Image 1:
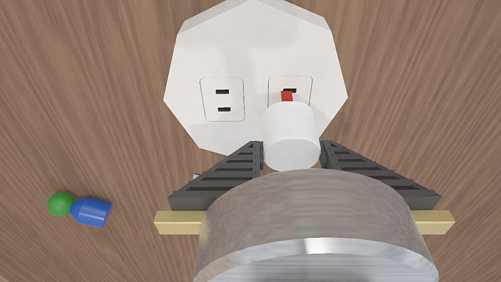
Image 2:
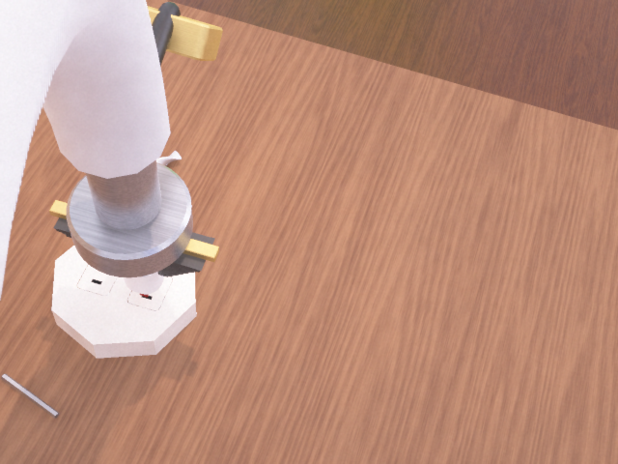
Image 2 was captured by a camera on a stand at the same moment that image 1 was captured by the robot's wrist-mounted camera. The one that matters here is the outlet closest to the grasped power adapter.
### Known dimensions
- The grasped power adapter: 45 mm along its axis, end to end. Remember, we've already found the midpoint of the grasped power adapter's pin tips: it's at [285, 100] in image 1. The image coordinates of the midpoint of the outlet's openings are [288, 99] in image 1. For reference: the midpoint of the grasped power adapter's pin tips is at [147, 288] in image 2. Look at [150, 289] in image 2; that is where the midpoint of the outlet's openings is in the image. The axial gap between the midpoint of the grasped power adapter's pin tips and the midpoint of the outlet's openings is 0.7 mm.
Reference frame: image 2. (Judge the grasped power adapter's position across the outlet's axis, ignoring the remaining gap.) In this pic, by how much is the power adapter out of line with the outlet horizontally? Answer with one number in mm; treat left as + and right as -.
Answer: +1.8 mm

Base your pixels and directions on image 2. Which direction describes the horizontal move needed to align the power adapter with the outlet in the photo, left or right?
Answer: Right

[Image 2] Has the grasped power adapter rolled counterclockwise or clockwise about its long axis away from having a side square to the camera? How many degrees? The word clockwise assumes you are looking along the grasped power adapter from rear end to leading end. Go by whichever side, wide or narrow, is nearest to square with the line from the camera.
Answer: Clockwise, 35°

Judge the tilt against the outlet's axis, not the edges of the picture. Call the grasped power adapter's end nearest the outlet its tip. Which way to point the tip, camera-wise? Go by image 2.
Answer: Toward the camera.

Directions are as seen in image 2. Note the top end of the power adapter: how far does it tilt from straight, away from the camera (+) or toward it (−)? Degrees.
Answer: -4°

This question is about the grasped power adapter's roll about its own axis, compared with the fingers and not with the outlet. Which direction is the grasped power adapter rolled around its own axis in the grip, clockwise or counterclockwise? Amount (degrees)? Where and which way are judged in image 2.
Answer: 0°
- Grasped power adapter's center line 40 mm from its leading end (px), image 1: [291, 149]
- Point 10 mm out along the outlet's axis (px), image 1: [290, 109]
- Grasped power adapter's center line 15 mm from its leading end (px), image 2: [145, 278]
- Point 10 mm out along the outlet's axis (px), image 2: [149, 282]
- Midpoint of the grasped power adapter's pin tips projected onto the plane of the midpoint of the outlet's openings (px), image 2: [147, 288]
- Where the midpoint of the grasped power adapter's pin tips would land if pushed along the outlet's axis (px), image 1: [285, 99]
